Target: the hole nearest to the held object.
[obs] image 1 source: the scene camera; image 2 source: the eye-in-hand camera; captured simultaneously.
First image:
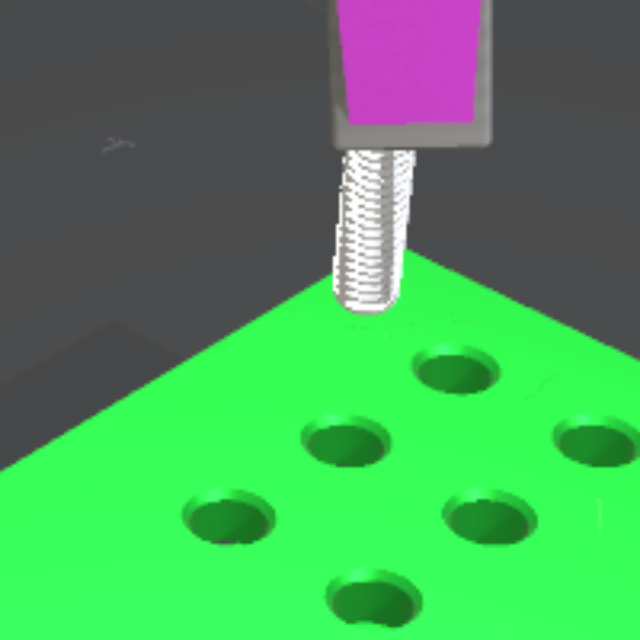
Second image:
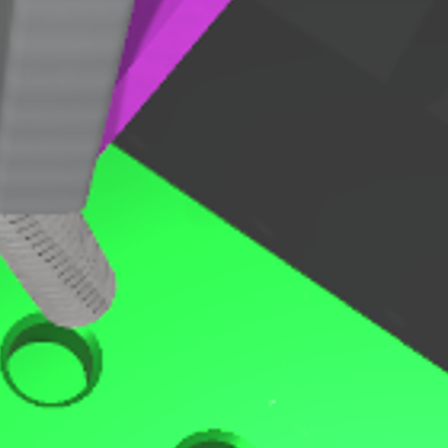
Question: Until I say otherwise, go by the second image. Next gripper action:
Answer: Swing the held object's upper end 18.7° right and 6.6° farther from the camera, pivoting on its lower end. Shift the held object 0.6 mm farther from the camera. Then push it straight in.
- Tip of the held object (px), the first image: (365, 291)
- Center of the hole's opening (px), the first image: (346, 440)
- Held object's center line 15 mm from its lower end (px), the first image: (376, 184)
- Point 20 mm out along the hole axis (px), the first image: (360, 256)
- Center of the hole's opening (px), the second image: (51, 359)
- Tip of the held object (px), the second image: (76, 290)
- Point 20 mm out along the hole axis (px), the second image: (81, 260)
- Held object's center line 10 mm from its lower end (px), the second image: (42, 235)
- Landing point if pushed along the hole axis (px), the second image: (52, 366)
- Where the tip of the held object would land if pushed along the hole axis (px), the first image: (353, 440)
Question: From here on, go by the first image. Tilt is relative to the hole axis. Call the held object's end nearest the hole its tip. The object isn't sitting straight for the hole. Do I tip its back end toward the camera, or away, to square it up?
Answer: Away
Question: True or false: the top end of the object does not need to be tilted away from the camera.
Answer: False
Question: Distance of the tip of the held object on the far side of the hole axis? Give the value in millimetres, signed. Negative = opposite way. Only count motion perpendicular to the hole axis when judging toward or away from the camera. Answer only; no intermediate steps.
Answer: 0.1
